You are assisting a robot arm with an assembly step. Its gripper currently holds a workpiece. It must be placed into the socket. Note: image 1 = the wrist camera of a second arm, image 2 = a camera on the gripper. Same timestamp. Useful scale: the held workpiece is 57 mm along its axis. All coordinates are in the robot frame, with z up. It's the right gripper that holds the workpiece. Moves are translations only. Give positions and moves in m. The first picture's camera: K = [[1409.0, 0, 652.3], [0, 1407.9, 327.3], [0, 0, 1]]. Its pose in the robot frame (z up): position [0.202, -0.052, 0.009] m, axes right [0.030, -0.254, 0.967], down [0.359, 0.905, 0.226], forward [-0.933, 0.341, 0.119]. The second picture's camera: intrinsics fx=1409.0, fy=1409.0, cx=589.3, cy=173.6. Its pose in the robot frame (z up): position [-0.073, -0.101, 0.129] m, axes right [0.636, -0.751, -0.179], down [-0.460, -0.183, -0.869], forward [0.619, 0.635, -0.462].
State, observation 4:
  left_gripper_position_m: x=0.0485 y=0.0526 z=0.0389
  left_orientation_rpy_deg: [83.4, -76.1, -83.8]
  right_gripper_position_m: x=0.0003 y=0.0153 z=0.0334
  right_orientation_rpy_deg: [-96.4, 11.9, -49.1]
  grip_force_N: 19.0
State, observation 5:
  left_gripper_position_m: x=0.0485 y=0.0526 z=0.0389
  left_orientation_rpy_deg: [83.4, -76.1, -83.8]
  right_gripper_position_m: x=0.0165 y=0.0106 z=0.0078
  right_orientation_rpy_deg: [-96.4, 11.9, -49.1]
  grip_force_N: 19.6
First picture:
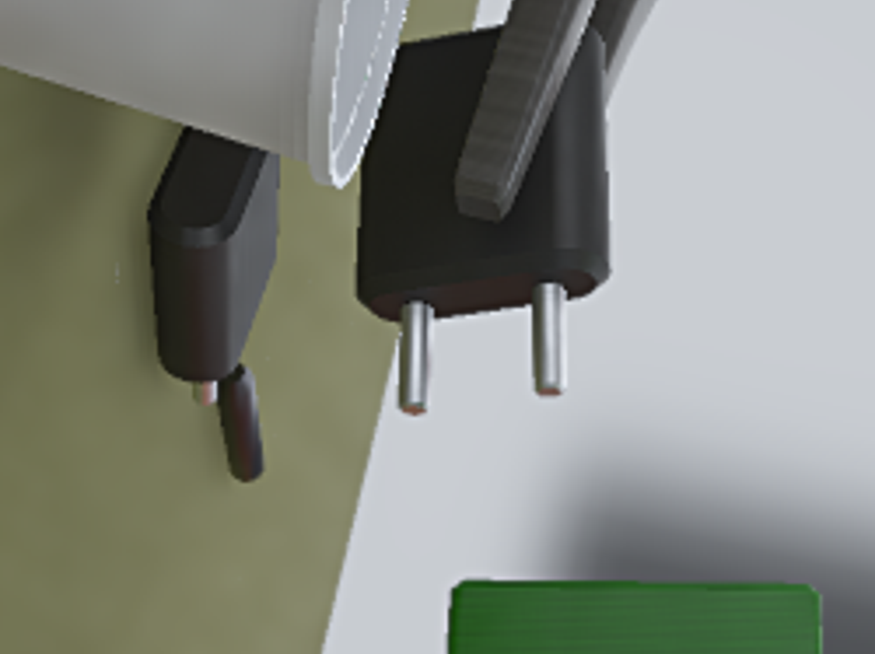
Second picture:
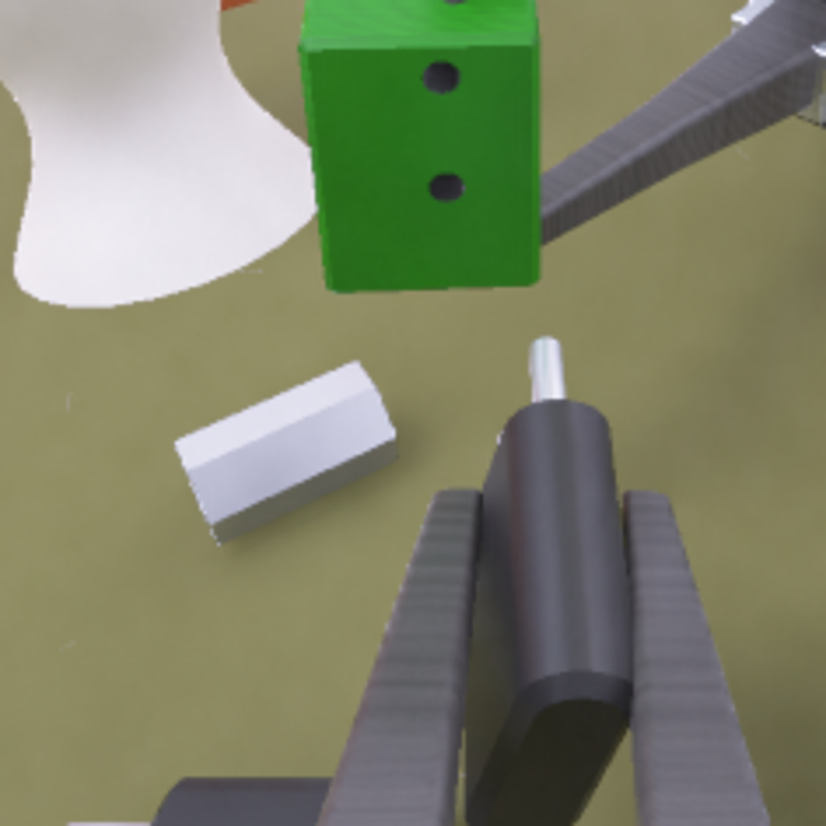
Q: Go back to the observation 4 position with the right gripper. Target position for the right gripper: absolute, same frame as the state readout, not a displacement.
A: x=0.0003 y=0.0153 z=0.0334
